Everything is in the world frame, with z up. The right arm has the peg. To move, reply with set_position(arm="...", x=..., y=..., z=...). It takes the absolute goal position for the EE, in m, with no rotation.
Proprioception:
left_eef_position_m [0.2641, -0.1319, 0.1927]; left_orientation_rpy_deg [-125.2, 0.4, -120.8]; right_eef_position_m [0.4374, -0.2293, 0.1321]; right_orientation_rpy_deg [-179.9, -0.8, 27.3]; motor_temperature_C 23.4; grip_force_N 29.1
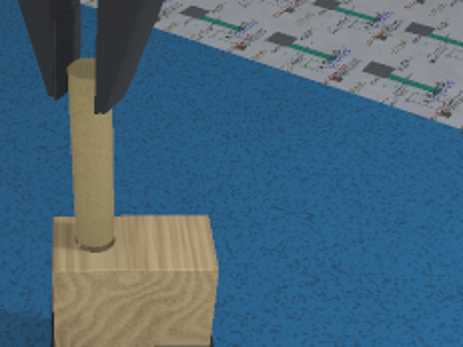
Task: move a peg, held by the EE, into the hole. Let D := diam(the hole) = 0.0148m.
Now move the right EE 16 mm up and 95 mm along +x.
set_position(arm="right", x=0.5324, y=-0.2293, z=0.1481)

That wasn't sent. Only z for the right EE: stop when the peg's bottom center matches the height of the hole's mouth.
set_position(arm="right", x=0.4374, y=-0.2293, z=0.1298)
